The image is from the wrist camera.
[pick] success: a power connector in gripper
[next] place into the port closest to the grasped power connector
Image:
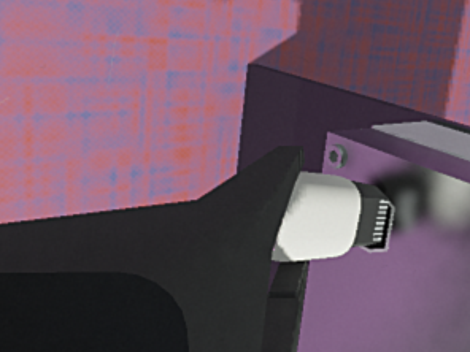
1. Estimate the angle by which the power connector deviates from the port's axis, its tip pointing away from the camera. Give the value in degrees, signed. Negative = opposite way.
10

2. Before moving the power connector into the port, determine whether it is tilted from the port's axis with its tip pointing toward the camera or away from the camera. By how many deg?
away, 10°

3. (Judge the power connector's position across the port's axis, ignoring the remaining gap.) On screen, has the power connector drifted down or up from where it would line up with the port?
Up

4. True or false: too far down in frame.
False
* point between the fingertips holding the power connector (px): [294, 208]
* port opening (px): [370, 220]
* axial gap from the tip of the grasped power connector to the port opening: 3.7 mm
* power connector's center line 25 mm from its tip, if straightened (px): [290, 236]
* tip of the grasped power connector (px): [366, 215]

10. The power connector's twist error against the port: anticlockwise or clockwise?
The twist error is anticlockwise.
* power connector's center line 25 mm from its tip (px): [301, 214]

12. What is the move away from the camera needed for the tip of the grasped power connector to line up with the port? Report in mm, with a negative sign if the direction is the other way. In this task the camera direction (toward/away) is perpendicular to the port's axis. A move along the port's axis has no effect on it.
2.3

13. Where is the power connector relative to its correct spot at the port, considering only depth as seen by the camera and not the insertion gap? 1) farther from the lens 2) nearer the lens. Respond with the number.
2
